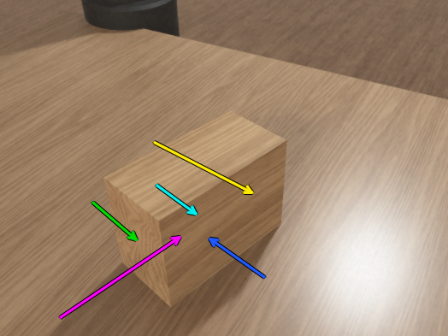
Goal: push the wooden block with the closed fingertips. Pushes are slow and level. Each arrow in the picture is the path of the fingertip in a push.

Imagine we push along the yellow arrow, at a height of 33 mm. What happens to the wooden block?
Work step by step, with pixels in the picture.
The push goes from (154, 142) to (251, 192).
In the picture, it goes mostly right.
The center of mass is at (202, 203). Projected to the push's height, it's at (201, 190).
The push's line passes above the center of mass.
Pushing right, above the center of mass, turns it clockwise.
Answer: It slides, and turns clockwise by about 50° (seen from above).
